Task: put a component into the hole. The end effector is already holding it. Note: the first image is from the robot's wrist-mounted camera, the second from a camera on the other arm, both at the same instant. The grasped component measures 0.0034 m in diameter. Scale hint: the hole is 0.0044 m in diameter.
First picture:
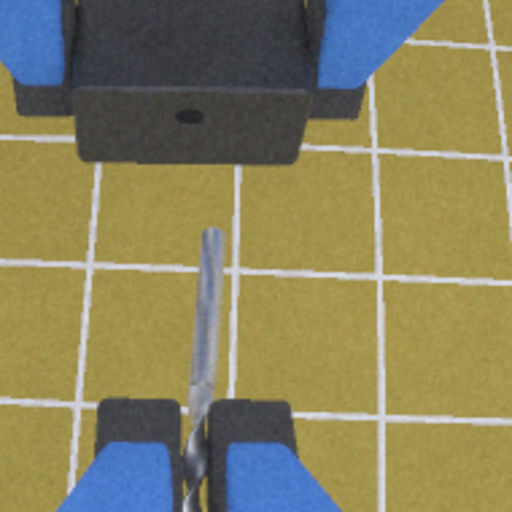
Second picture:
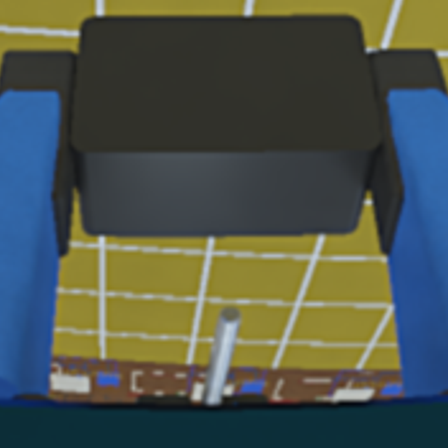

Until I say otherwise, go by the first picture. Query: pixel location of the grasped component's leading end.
(213, 233)
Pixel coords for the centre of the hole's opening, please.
(189, 117)
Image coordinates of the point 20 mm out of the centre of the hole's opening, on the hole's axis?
(191, 233)
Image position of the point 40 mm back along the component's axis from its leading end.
(192, 504)
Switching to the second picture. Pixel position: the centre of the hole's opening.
(217, 191)
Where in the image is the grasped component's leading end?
(230, 313)
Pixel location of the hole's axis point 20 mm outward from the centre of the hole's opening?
(211, 266)
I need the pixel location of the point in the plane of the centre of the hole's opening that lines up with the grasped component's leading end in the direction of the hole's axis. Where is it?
(240, 231)
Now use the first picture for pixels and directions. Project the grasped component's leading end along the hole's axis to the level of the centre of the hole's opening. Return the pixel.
(210, 94)
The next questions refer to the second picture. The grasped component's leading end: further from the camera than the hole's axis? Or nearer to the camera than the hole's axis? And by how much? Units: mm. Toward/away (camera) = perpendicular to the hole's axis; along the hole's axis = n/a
Nearer, 6.0 mm
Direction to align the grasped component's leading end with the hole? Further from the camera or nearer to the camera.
Further
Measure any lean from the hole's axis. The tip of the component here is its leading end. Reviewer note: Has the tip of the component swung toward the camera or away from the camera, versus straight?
The tip has swung 11° away from the camera.
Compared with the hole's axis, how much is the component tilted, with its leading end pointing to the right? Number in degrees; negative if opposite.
4
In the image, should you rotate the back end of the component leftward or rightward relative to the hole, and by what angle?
Rightward, 4°
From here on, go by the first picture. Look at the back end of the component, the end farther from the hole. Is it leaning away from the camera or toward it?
Toward it
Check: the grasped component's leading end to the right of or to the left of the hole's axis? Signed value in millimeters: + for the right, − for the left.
3.2
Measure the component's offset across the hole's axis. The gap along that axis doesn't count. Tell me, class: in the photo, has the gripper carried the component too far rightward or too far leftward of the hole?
It has carried it too far rightward.
